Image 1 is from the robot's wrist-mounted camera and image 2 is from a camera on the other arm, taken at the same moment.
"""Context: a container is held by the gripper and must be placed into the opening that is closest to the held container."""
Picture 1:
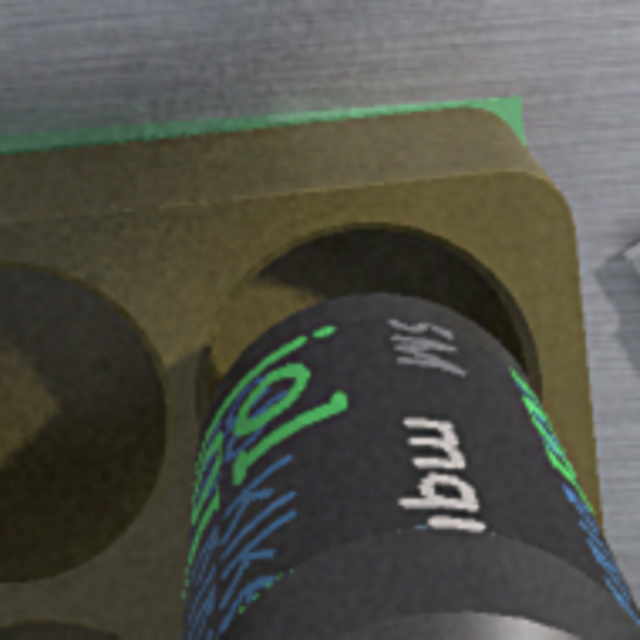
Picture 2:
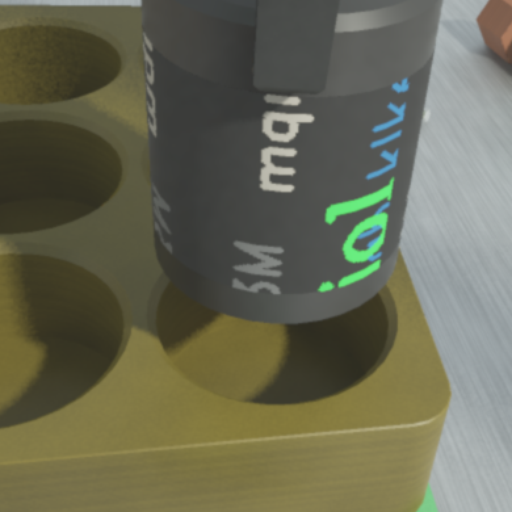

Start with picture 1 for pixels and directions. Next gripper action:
Move the container 1.4 mm right. Then push it straight in.
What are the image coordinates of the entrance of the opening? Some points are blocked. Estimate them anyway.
(369, 393)
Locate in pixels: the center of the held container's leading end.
(372, 460)
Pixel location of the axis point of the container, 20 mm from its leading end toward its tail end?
(389, 553)
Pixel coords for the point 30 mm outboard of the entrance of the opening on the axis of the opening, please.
(392, 512)
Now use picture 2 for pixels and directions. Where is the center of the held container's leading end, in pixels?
(277, 245)
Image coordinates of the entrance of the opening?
(274, 309)
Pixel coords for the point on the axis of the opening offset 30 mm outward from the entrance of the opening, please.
(280, 207)
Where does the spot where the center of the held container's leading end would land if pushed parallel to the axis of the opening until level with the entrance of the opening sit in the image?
(273, 304)
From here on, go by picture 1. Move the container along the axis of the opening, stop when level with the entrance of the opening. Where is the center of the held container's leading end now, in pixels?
(360, 394)
